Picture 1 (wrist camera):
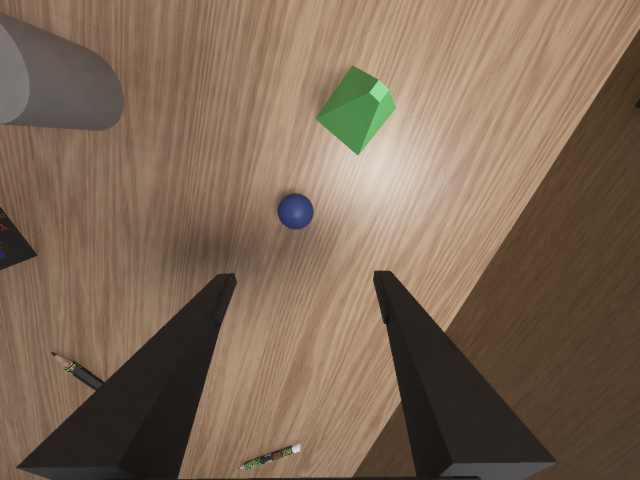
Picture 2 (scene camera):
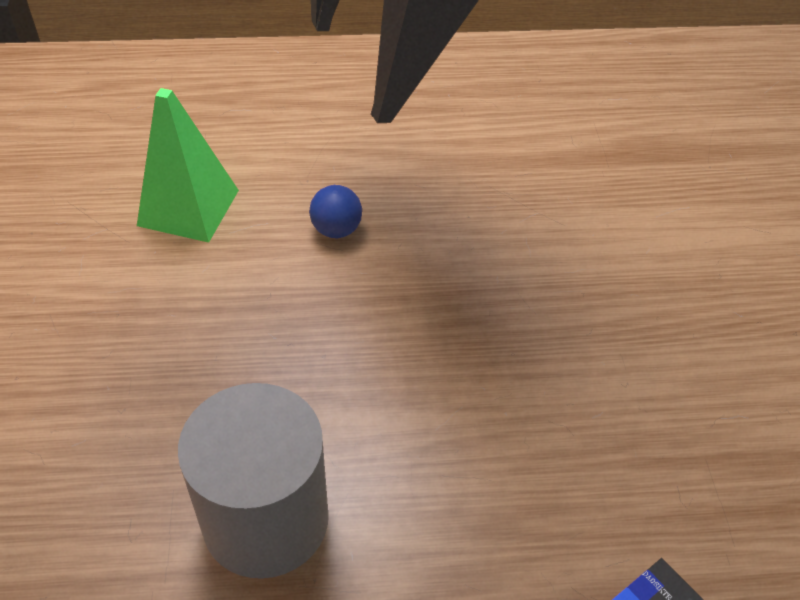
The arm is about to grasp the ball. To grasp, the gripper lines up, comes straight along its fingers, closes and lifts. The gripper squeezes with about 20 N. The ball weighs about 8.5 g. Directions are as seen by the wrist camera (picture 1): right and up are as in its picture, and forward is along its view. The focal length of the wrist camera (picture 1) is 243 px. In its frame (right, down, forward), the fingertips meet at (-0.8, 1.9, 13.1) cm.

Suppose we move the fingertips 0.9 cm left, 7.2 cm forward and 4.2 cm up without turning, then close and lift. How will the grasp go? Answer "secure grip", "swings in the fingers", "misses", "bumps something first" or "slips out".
secure grip

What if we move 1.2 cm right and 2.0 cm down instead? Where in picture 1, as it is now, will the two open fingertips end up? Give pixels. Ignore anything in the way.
(258, 314) and (395, 312)

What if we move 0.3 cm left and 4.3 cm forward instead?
(253, 268) and (356, 266)

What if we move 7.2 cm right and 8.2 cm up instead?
(369, 125) and (508, 121)

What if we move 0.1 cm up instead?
(236, 275) and (373, 272)

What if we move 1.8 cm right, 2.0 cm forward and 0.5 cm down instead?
(276, 280) and (395, 277)

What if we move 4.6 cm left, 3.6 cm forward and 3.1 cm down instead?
(187, 314) and (294, 312)

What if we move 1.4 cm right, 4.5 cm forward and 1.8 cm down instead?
(276, 292) and (379, 291)

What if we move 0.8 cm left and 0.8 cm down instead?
(220, 292) and (357, 289)
